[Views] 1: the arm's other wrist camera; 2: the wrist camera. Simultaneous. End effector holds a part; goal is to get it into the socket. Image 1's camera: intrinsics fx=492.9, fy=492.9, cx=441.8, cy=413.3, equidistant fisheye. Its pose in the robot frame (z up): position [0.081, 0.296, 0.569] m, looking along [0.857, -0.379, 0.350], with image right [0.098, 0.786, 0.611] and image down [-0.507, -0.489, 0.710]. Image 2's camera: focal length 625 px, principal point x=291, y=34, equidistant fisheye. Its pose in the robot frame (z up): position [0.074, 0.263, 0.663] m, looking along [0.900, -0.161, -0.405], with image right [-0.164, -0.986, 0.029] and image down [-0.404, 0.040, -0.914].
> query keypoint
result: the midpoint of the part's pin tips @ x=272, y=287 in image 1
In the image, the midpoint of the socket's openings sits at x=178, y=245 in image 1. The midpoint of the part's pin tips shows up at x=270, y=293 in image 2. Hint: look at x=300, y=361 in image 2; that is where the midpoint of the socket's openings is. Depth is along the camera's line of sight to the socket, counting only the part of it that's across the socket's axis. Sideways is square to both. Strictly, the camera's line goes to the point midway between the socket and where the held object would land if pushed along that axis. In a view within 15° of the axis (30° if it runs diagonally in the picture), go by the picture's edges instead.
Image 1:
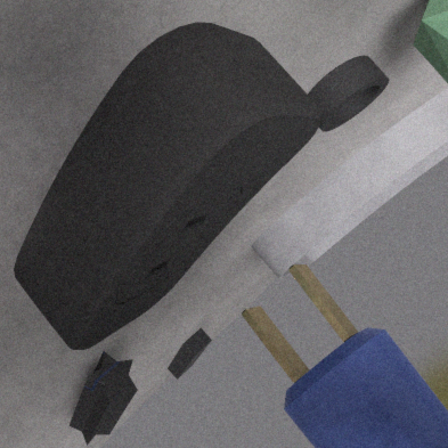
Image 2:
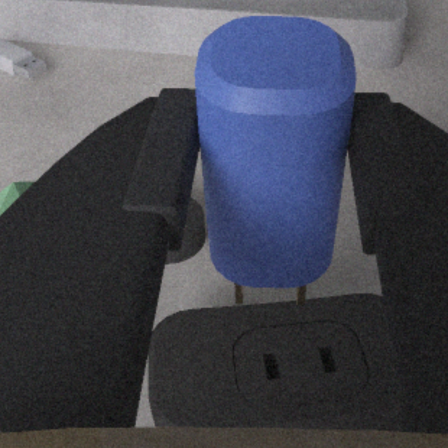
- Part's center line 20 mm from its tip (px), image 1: x=336, y=370
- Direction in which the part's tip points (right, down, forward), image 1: [-0.60, -0.78, -0.19]
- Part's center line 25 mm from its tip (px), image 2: x=271, y=220
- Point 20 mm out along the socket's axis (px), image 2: x=303, y=305
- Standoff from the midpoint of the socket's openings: 18 mm
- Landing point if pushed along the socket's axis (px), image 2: x=269, y=345
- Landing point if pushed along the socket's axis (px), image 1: x=212, y=217
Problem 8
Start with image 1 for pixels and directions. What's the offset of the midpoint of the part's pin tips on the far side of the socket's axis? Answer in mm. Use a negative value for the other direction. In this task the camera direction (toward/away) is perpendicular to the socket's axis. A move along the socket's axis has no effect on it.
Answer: +2
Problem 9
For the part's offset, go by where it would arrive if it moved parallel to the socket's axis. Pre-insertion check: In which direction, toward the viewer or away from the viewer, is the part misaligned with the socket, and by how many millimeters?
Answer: Away from the viewer, 2 mm
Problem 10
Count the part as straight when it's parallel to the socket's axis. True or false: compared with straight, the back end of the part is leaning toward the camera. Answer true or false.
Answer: true
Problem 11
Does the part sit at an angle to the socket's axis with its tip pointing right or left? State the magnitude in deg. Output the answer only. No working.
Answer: Right, 4 deg
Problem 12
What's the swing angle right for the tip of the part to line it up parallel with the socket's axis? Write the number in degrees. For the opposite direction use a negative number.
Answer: -4
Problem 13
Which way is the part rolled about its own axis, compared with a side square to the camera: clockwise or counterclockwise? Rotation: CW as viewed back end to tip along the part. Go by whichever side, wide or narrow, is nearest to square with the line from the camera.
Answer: Counterclockwise
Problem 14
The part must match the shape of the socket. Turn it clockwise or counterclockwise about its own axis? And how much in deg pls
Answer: Counterclockwise, 9 deg
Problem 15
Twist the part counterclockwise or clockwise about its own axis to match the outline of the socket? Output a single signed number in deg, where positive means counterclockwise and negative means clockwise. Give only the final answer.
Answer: +9
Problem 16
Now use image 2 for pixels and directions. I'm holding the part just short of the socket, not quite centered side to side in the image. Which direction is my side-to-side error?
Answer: Leftward.
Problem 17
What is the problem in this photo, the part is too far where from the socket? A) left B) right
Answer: A
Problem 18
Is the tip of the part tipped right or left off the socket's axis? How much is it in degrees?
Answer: Left, 1 deg
